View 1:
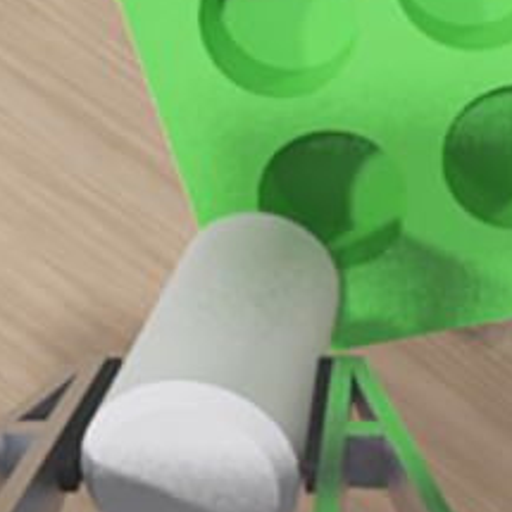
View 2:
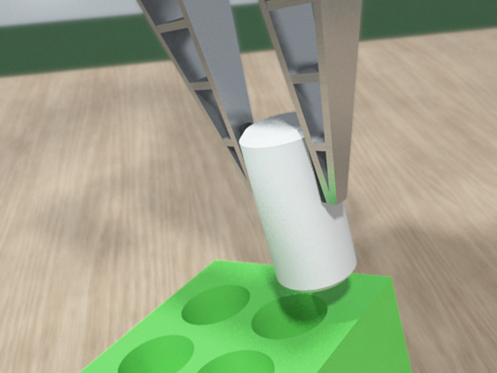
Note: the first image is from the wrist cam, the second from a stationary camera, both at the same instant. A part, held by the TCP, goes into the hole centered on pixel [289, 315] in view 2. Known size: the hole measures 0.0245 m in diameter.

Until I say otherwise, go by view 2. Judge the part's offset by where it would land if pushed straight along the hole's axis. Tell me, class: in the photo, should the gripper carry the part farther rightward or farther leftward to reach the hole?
It should carry it farther leftward.

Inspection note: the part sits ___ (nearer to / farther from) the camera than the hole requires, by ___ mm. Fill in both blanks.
Nearer to, 3.6 mm
